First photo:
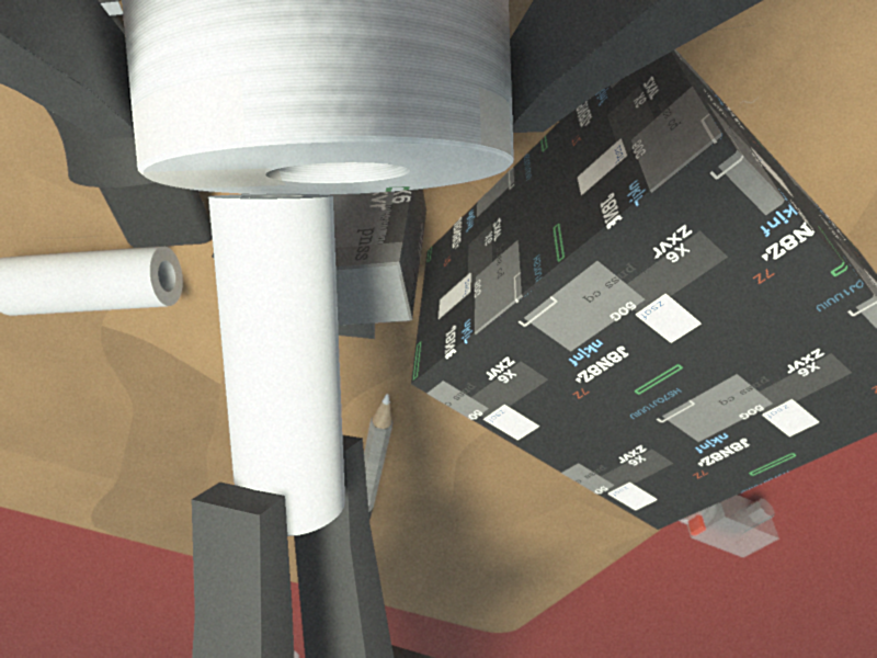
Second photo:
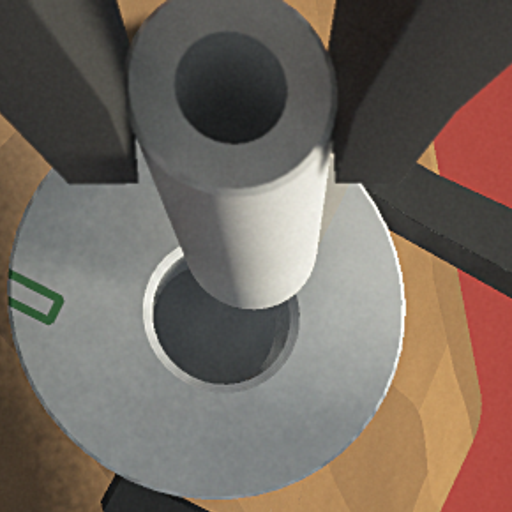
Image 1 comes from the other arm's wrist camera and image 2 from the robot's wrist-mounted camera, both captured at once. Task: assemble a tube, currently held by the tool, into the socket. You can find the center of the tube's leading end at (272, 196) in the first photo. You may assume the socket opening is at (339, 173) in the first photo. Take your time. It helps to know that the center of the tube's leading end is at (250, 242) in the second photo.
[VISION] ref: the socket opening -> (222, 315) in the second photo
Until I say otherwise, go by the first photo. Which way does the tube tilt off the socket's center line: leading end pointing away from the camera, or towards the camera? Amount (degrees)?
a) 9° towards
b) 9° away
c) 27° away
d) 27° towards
a

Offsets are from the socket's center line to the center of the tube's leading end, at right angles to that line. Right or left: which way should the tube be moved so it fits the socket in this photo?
right

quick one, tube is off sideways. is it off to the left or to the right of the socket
to the left

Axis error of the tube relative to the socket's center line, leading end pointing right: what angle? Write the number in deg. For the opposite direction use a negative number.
+1

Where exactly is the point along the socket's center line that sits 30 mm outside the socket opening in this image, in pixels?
(349, 344)

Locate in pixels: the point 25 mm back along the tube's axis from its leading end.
(281, 334)

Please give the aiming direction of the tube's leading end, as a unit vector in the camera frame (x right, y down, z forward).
[0.00, -0.97, -0.25]

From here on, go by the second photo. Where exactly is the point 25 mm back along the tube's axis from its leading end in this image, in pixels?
(244, 196)

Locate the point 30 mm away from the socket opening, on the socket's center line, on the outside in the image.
(237, 297)

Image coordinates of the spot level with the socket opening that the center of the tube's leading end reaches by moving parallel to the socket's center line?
(248, 246)

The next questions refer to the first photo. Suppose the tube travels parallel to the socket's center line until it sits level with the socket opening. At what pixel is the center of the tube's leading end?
(270, 176)
